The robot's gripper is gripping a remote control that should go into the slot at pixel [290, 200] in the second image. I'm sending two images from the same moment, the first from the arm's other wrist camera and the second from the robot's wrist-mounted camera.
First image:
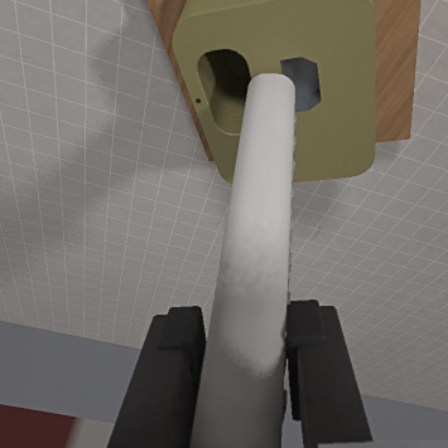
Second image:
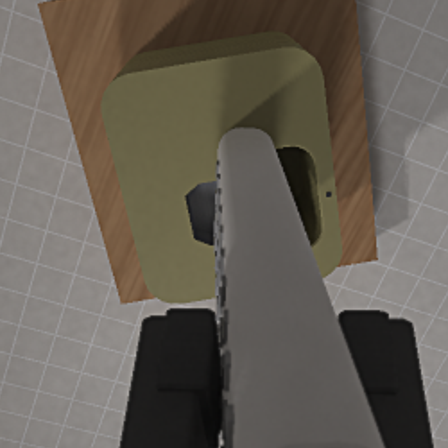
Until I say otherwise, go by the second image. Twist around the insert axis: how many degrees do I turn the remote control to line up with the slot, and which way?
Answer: 12°, counterclockwise
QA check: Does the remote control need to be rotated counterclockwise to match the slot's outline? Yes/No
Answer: Yes
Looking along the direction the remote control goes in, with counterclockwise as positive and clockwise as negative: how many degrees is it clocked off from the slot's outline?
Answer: -12°
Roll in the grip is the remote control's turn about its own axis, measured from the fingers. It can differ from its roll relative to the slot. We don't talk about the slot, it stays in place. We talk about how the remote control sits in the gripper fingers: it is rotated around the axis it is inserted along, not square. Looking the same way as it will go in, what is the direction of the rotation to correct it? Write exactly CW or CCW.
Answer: CCW
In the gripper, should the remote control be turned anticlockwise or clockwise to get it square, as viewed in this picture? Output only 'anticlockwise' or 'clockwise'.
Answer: anticlockwise
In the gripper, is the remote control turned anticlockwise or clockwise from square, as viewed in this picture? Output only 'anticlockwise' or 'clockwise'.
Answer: clockwise
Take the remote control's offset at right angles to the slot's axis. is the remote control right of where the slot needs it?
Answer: no
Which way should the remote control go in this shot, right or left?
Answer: It should go right.
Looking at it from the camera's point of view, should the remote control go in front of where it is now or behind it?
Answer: behind
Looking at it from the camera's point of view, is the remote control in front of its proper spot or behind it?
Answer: front
